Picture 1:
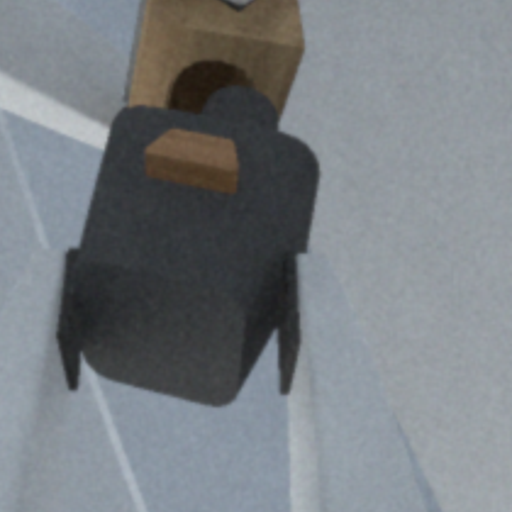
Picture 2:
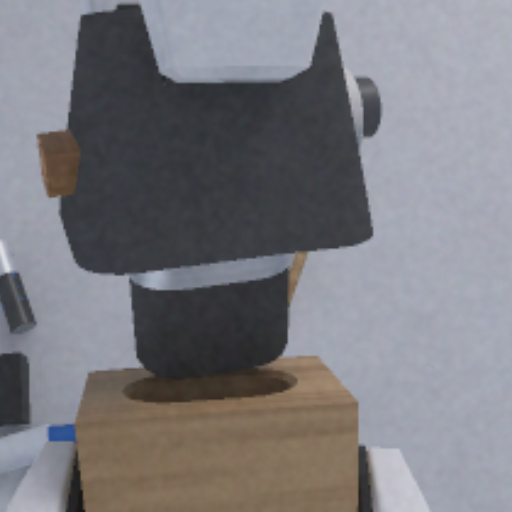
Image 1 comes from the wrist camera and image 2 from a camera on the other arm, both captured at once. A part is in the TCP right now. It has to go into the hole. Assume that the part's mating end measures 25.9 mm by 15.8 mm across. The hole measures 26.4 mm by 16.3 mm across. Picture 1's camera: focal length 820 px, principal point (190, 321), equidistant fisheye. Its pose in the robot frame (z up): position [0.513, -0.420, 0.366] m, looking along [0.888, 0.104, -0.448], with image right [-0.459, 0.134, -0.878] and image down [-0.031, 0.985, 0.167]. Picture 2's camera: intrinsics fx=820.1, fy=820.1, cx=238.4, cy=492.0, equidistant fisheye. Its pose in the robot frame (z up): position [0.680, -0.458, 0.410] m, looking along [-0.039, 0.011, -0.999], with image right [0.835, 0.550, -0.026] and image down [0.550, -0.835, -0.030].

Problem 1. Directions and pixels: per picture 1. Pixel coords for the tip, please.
(241, 133)

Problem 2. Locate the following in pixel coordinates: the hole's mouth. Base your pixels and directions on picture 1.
(207, 112)

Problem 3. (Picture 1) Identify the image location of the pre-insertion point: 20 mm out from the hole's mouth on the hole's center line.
(206, 179)

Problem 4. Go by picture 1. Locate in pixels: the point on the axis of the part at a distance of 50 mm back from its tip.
(168, 311)

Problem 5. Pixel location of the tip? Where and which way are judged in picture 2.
(212, 351)

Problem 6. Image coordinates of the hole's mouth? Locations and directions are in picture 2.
(210, 384)

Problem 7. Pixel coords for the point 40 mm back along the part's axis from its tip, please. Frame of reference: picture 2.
(204, 117)

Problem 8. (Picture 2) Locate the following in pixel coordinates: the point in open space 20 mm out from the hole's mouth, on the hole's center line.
(203, 260)

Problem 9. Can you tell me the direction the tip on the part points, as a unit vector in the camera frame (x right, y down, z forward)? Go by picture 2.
[0.02, 0.78, 0.62]

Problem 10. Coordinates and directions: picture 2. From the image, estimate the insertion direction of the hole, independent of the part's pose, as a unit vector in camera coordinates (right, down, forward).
[0.04, 0.92, 0.38]

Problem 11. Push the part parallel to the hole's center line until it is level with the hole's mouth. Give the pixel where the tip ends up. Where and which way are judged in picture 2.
(213, 372)

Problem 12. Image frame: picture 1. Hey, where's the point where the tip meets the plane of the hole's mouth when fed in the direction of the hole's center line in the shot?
(241, 122)

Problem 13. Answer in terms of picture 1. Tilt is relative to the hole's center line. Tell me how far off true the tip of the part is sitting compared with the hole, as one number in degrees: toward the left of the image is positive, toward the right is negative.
-15°

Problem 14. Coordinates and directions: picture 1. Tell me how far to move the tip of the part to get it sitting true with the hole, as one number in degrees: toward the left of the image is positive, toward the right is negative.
15°

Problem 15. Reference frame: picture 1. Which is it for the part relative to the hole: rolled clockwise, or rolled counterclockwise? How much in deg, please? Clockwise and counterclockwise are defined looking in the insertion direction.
counterclockwise, 10 degrees

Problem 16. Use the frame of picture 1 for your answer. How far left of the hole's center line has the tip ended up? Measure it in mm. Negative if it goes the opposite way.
-7.1

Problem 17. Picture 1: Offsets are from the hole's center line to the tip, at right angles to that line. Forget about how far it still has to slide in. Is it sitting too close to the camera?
No

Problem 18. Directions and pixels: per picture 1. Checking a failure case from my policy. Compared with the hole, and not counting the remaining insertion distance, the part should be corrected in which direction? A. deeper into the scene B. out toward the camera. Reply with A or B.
B

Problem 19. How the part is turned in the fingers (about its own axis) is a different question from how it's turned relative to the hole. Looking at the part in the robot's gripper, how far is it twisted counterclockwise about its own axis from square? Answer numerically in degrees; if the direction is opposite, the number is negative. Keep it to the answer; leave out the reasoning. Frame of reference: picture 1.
0

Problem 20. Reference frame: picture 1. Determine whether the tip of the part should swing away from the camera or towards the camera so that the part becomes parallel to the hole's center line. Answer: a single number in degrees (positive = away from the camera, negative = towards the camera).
-4

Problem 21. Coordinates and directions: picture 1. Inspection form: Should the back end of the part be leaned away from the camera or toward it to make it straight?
The back end should be leaned 4° away from the camera.
